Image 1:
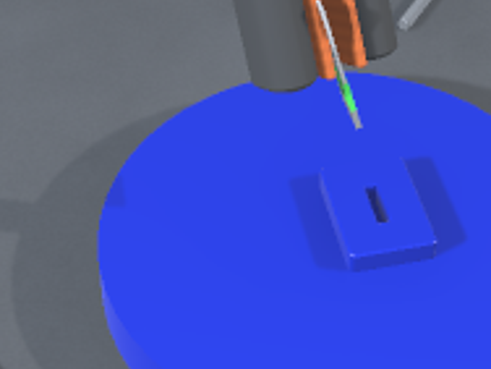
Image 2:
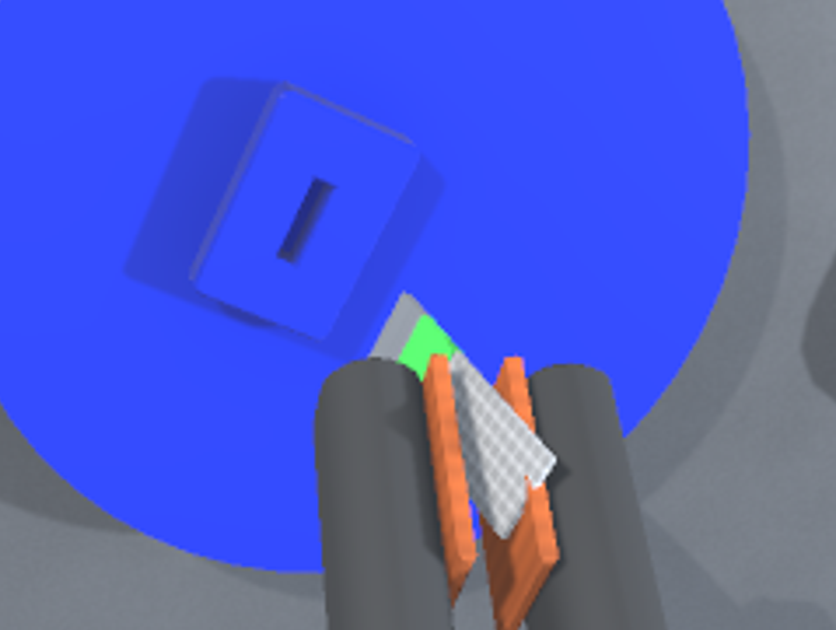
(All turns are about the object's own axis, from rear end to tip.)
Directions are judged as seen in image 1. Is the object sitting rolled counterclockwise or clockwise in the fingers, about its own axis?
Clockwise

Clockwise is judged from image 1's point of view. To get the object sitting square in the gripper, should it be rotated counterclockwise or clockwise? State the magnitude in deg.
Counterclockwise, 21 degrees
